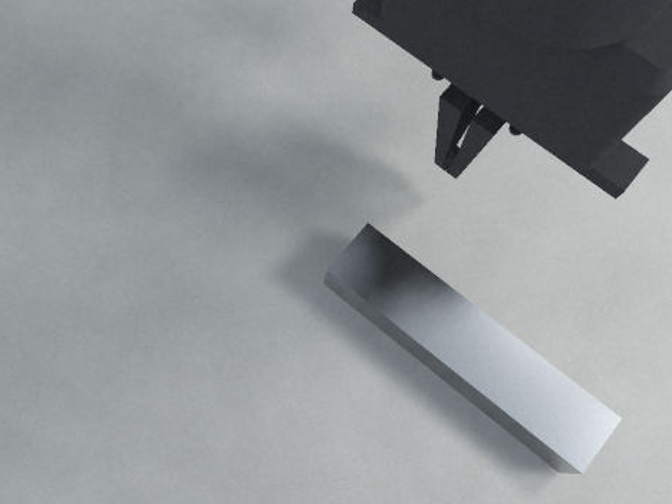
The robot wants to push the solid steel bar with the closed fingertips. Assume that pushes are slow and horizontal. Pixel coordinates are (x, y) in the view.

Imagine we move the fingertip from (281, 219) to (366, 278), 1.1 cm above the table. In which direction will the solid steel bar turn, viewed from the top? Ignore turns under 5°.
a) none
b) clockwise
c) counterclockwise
a
